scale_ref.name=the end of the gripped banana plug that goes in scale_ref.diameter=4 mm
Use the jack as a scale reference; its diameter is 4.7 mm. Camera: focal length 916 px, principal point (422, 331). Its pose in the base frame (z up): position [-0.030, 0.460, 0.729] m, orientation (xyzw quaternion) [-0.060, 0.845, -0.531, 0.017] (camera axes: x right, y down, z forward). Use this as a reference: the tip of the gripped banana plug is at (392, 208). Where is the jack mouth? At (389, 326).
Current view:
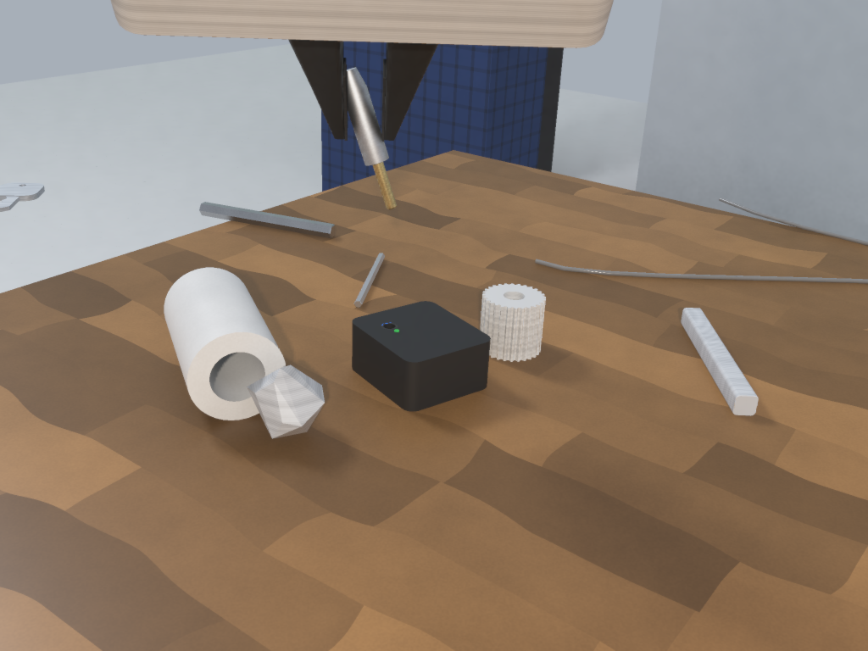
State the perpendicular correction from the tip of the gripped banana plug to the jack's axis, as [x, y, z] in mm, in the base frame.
[-0.2, 1.1, 0.0]

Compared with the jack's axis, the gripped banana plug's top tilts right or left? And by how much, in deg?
18.5° left

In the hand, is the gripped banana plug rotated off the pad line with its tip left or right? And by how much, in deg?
18.4° right

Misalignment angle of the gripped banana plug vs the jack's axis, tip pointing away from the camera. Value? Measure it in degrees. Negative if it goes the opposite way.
-4.4

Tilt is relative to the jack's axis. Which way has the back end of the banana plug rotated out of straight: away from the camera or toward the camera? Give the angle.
Away from the camera, 4.4°
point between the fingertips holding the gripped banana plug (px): (364, 132)
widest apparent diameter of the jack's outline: 12 px
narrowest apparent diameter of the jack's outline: 5 px
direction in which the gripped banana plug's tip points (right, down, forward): [0.29, 0.89, 0.36]
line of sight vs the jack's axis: 64.5°
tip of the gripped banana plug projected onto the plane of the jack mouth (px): (389, 325)
